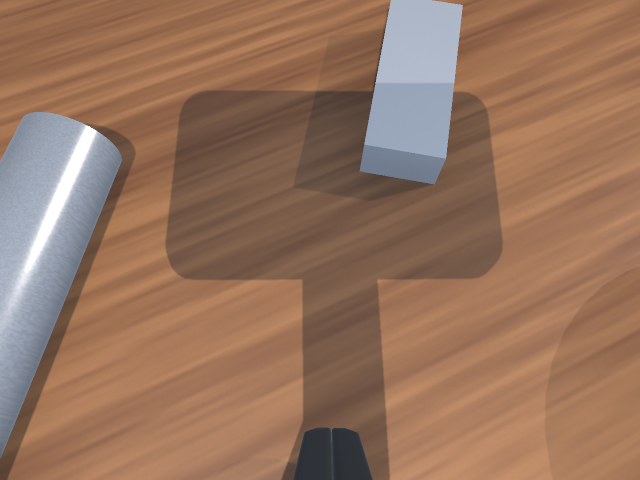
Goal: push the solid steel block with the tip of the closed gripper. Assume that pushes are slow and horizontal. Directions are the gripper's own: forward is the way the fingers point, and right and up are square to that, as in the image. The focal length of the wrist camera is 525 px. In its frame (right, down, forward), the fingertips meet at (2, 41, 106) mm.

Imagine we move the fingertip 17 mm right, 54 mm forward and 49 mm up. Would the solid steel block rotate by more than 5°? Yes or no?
No
